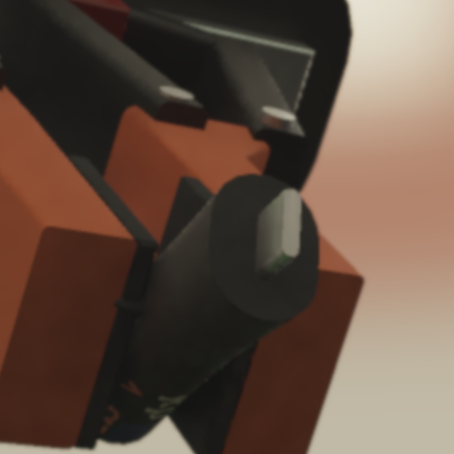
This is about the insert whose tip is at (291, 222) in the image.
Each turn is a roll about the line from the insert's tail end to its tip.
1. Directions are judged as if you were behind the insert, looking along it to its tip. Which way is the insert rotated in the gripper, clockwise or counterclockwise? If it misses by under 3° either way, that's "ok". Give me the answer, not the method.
Counterclockwise

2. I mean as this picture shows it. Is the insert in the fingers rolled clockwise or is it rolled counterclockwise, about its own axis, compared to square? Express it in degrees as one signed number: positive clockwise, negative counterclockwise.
7.8

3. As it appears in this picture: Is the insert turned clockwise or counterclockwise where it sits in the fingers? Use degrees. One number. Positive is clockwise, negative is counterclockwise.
7.8

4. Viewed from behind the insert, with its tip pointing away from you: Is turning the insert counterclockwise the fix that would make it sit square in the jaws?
No
